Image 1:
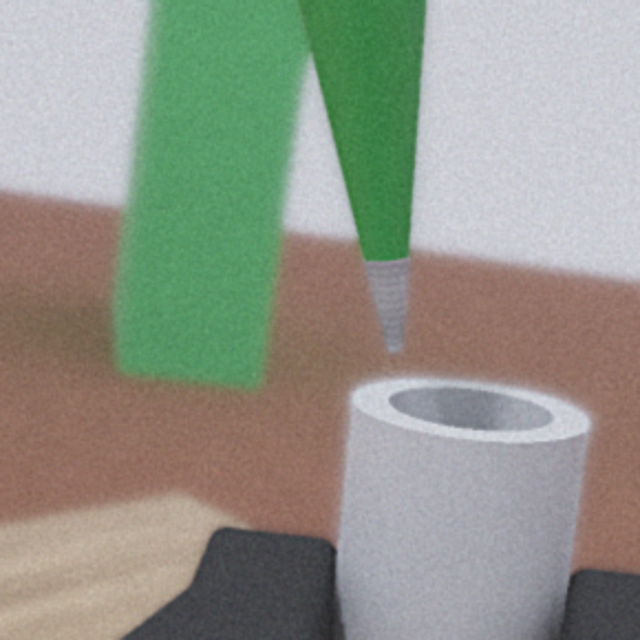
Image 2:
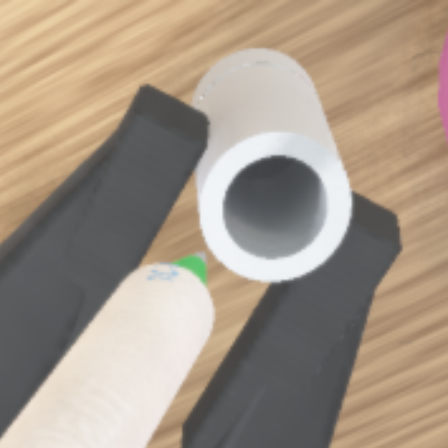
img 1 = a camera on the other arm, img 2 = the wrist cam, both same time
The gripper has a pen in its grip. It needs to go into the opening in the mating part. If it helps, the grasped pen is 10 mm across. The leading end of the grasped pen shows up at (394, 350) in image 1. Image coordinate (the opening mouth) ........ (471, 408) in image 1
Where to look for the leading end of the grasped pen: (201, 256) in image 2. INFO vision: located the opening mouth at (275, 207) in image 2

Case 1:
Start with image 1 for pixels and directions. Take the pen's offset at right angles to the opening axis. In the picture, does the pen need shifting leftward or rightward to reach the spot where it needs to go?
It needs shifting rightward.
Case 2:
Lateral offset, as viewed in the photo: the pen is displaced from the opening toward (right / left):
Left
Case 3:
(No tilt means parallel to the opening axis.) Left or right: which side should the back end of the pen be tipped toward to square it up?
Right
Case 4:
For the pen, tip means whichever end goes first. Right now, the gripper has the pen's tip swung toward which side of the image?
Right
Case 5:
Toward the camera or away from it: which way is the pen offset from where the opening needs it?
Toward
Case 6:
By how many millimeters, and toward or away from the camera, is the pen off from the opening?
6.9 mm toward the camera.
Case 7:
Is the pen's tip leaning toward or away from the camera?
It's leaning away from the camera.
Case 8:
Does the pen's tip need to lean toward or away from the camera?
It needs to lean toward the camera.
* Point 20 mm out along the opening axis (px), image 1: (506, 101)
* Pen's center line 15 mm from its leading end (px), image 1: (372, 105)
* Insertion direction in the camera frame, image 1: [-0.10, 0.93, 0.34]
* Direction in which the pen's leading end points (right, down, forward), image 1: [0.08, 0.92, 0.38]
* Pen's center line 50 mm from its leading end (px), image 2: (109, 393)
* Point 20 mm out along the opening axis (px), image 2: (286, 259)
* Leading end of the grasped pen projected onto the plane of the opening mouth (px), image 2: (200, 243)
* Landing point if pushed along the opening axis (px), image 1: (387, 426)
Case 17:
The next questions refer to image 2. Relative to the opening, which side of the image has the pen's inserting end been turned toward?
Right
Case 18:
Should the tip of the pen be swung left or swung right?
It should be swung left.
